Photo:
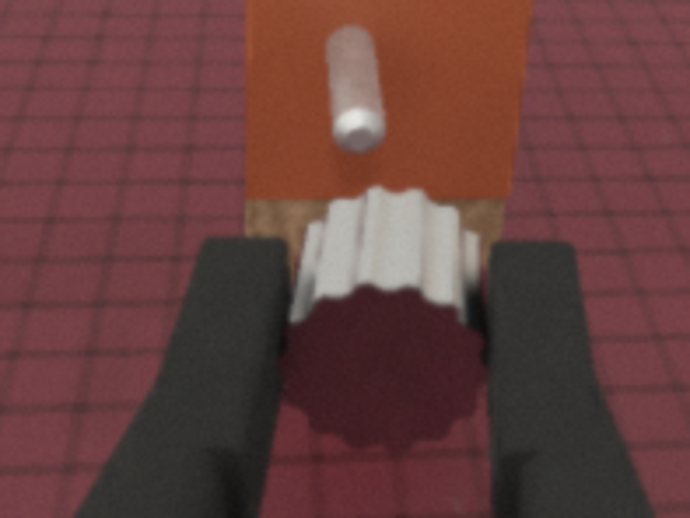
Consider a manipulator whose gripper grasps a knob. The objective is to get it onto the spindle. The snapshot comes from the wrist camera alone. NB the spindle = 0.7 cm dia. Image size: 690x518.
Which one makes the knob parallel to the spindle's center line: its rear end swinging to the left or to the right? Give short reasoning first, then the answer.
Leading end at [390, 268]
10 mm back along its center line: [386, 325]
If it were straight, that would be at [398, 330]
The difference has a component of 11.5 px to the left
At about 9.72 px/mm, that's 11.5 / 9.72 = 1.2 mm
Its rear end leans asin(1.2 / 10) = 7° that way, so its leading end points to the right
Answer: Right
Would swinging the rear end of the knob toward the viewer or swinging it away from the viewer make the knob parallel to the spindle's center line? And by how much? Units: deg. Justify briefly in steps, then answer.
If it were straight, the knob would be seen about 39° from end-on
It's seen about 35° from end-on
Its rear end leans 39 - 35 = 4° toward the viewer, so its leading end points away from the viewer
Answer: Away, 4°
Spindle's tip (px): [359, 138]
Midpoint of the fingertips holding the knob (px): [388, 292]
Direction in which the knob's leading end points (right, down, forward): [0.00, -0.39, 0.92]
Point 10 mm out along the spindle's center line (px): [364, 182]
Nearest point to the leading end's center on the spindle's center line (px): [374, 284]
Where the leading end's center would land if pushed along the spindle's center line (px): [373, 124]
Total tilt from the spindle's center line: 8°
